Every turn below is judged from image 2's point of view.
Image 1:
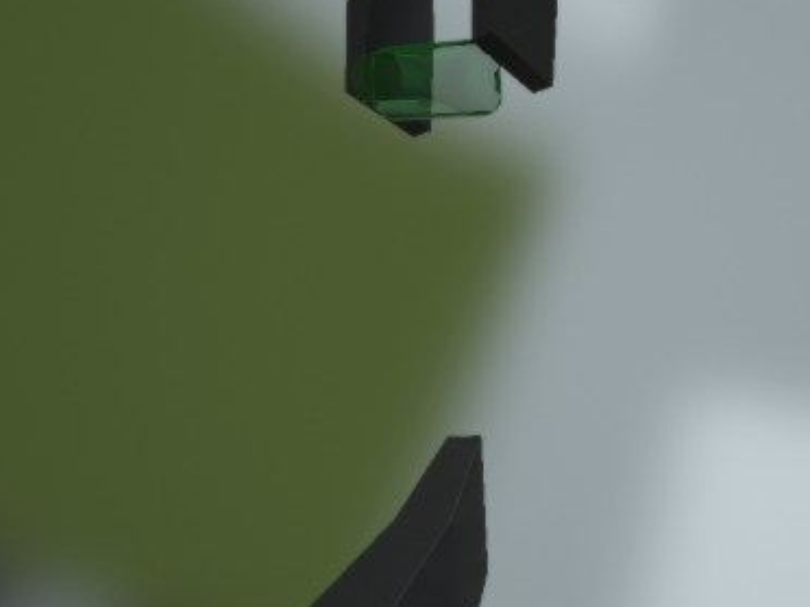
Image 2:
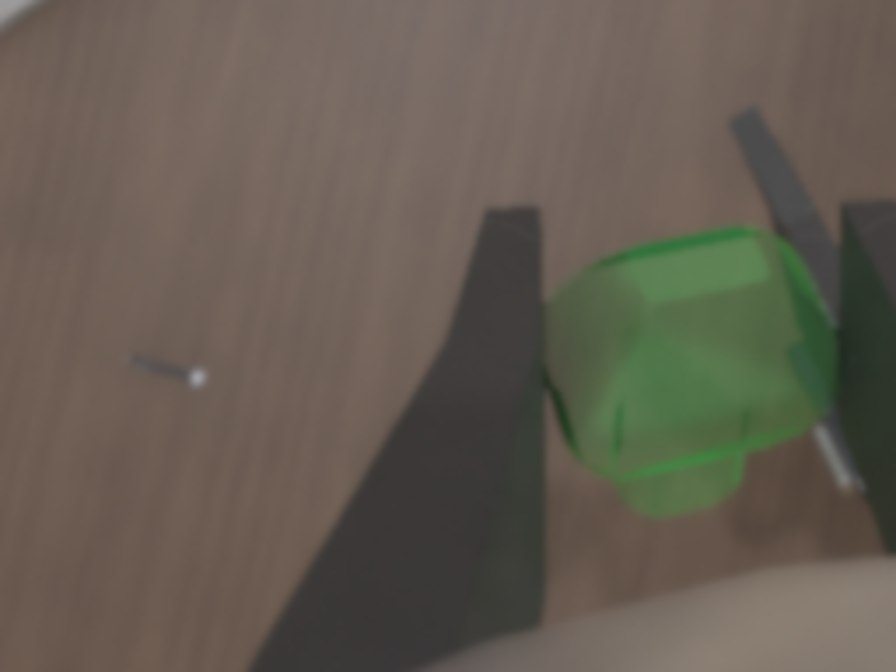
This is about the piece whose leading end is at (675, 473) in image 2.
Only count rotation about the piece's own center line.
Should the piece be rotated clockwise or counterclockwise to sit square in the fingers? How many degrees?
clockwise, 14 degrees
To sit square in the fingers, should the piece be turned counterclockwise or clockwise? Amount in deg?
clockwise, 14 degrees
